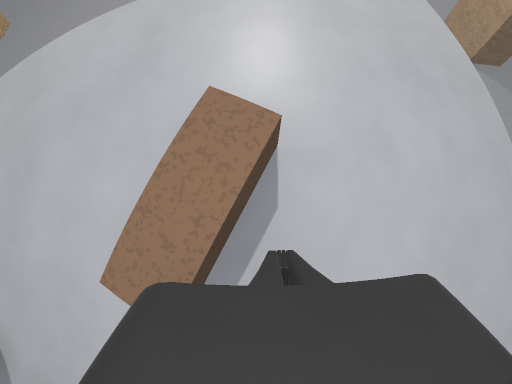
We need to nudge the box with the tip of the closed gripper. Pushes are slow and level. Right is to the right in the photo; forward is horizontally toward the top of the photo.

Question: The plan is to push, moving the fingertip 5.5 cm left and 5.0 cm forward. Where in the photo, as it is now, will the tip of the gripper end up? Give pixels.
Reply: [184, 168]

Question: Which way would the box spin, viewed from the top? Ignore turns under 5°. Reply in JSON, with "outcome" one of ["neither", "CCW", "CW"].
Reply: {"outcome": "CCW"}
